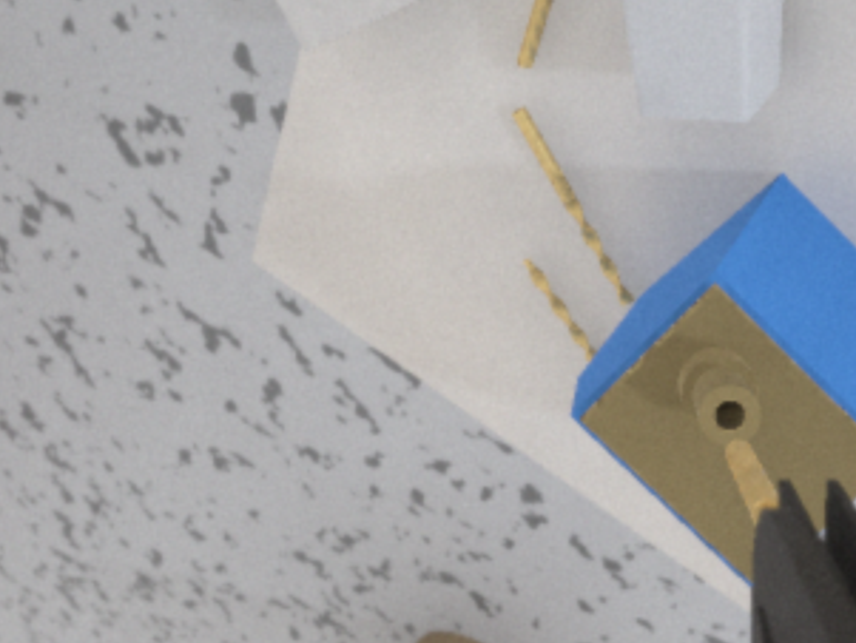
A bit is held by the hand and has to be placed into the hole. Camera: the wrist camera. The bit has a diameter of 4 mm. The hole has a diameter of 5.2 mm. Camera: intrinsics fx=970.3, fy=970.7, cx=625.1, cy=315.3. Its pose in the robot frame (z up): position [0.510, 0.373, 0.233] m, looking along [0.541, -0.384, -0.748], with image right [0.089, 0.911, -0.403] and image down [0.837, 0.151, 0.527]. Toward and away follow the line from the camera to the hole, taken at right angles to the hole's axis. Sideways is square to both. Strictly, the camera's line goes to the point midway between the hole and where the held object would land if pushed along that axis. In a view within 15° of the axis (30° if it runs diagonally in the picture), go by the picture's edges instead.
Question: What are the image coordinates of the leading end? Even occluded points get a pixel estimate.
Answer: (738, 451)
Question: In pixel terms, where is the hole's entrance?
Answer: (730, 415)
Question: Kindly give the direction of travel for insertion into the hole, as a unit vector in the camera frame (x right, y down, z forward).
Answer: [-0.01, -0.14, 0.99]
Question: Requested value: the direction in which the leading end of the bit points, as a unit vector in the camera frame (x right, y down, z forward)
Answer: [-0.03, -0.14, 0.99]
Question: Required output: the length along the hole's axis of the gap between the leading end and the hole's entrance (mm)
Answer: 22.4 mm
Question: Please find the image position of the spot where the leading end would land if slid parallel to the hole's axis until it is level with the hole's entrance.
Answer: (721, 414)
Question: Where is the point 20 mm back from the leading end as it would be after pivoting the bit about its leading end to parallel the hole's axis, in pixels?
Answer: (757, 496)
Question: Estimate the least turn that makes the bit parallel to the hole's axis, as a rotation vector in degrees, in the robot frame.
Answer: [1, 0, 1]
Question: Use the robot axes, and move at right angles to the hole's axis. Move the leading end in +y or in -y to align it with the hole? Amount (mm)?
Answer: +y, 1.3 mm
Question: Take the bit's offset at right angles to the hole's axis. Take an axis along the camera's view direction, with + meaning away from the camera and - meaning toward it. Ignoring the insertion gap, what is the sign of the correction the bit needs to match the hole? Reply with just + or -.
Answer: +
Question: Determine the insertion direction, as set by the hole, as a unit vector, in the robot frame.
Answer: [0.42, -0.41, -0.81]
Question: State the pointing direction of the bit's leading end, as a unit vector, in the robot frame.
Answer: [0.41, -0.43, -0.81]
